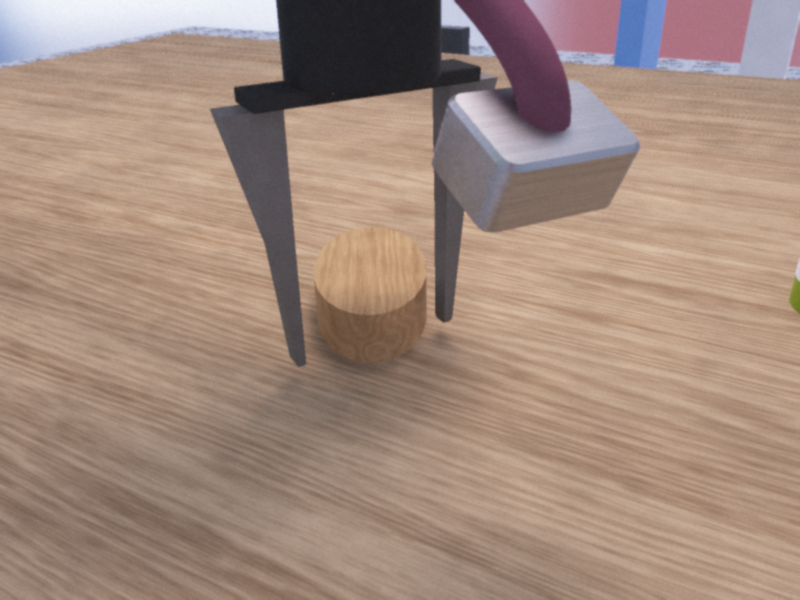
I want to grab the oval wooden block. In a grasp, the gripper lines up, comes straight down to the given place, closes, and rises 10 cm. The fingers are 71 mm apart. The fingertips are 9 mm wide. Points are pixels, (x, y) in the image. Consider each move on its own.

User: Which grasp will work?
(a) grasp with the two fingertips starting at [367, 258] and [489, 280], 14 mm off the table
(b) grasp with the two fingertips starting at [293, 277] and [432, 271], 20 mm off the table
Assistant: (b)

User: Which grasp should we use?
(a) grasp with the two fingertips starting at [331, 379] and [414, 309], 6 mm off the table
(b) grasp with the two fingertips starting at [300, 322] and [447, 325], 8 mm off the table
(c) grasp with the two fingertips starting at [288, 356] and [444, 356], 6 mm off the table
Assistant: (b)

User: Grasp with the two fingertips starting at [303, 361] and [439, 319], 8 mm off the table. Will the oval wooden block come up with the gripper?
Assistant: No.

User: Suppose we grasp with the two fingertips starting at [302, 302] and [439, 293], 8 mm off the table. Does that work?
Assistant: Yes.

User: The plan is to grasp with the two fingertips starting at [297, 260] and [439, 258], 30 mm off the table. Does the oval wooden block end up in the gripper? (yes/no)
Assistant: no

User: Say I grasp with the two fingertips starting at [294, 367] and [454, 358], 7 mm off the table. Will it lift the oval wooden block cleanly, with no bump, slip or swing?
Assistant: No

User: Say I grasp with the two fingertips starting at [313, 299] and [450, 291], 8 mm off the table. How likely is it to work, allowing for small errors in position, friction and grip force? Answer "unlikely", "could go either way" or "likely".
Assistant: could go either way
